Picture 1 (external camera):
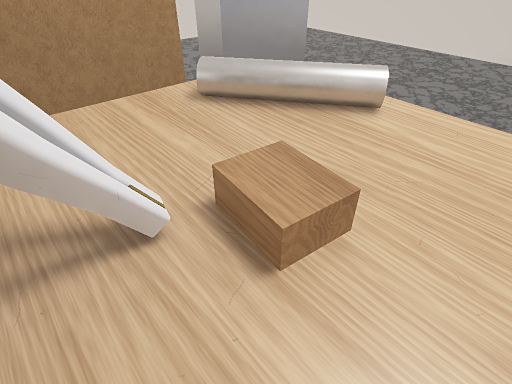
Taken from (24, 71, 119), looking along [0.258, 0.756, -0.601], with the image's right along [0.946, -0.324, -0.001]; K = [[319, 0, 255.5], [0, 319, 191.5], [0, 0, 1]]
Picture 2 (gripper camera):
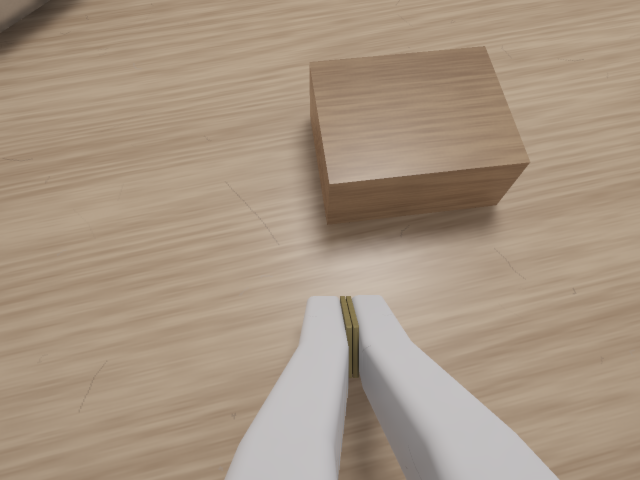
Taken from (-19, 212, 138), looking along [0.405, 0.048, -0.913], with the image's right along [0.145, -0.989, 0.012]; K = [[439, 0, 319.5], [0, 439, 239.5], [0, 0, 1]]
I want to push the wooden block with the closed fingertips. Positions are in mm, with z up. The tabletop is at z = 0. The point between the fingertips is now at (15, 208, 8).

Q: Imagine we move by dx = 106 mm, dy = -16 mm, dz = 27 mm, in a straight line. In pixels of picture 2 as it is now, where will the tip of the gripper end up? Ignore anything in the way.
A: (434, 1)

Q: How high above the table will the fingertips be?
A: 36 mm

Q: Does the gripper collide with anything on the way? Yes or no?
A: Yes
